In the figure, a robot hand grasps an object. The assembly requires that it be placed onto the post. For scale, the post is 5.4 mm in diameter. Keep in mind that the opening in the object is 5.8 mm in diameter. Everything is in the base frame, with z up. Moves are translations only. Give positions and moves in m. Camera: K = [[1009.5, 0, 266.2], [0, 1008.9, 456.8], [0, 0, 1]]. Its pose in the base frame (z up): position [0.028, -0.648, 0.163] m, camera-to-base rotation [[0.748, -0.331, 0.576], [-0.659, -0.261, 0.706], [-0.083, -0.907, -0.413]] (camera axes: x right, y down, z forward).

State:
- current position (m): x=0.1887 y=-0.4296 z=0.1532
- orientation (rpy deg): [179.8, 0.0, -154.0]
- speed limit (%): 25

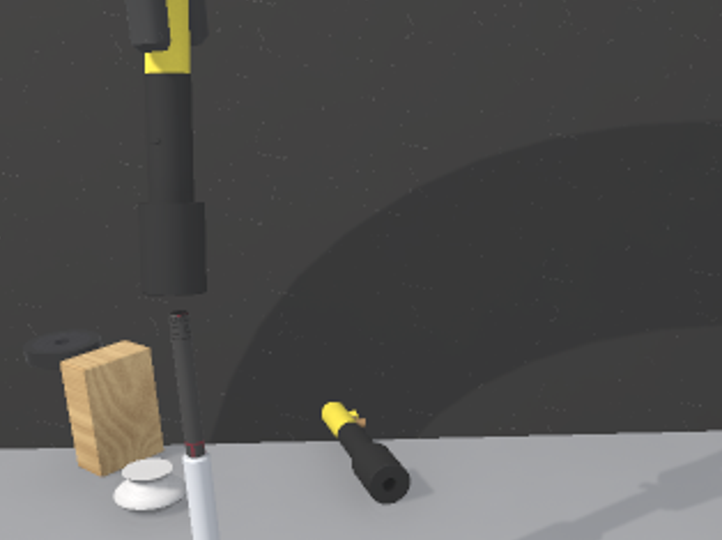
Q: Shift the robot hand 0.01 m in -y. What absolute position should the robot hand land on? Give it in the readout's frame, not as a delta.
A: x=0.1887 y=-0.4396 z=0.1532
